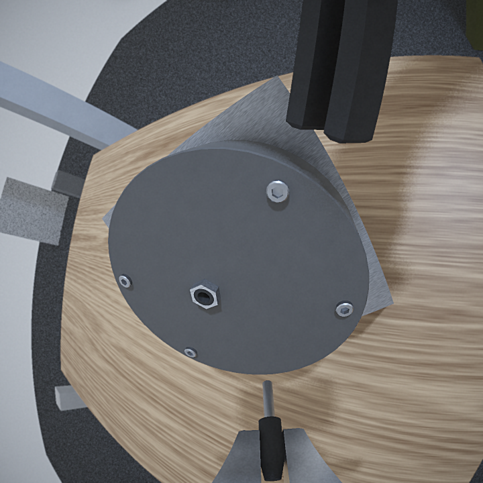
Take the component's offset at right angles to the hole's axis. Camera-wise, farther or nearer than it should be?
Farther
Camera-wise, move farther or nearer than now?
Nearer
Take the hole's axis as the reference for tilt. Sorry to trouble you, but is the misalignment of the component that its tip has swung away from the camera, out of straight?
Yes
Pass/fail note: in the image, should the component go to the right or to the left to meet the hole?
To the left
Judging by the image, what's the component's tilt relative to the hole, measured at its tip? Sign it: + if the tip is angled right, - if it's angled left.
-12°
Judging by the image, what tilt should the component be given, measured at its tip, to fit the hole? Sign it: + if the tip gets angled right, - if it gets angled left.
12°
